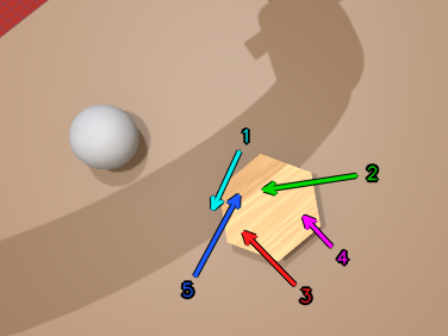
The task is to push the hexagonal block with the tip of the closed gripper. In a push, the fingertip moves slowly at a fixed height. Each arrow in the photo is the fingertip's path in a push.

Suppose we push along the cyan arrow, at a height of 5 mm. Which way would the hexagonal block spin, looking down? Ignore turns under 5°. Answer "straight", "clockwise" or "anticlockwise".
anticlockwise
